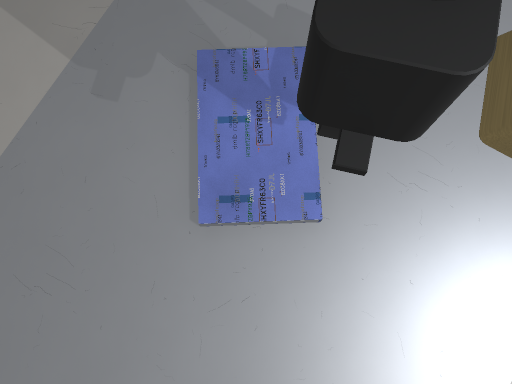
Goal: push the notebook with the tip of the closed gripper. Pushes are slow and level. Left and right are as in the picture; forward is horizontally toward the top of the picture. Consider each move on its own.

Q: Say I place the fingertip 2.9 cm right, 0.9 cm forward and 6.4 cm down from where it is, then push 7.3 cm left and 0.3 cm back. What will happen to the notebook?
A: It slides, and turns clockwise by about 20° (seen from above).

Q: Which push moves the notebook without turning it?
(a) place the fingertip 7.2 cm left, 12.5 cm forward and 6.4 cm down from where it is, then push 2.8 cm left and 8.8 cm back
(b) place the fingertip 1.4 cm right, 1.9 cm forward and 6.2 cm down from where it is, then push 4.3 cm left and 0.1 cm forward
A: (b)

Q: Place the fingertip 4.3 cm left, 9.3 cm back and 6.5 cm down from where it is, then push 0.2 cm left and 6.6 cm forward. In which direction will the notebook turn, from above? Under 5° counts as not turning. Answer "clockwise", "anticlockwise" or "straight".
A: straight

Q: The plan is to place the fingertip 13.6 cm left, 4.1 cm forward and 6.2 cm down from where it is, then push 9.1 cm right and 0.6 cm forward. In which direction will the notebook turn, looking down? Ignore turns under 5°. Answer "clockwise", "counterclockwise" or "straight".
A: clockwise

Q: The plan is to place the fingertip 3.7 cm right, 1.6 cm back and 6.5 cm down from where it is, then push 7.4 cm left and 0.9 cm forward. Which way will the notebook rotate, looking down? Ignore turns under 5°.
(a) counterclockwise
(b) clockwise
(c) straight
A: b

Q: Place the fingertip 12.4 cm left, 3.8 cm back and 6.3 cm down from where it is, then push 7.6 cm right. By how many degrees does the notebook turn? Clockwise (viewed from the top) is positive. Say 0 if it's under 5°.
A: -27
